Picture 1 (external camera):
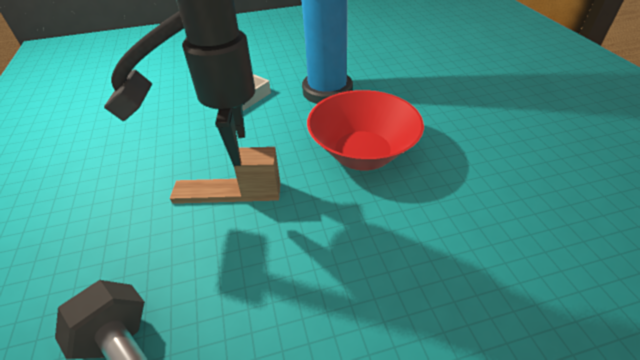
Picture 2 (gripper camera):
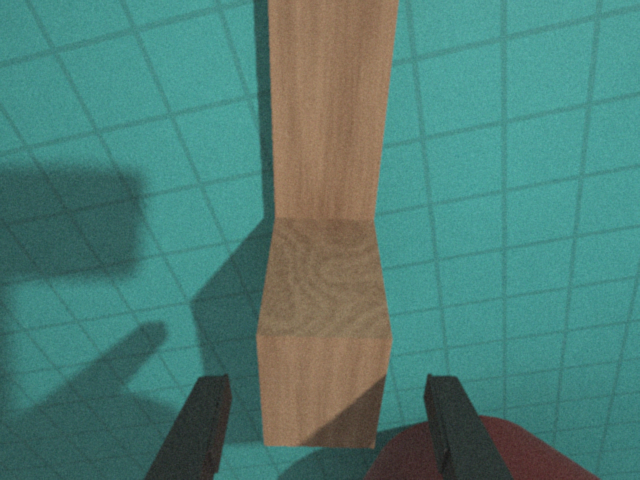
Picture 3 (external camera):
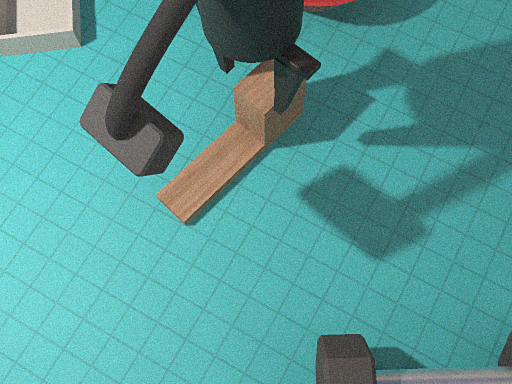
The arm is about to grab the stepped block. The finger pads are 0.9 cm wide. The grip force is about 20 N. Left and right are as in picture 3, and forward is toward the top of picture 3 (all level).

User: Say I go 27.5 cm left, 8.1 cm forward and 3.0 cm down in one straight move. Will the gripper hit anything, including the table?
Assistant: No.
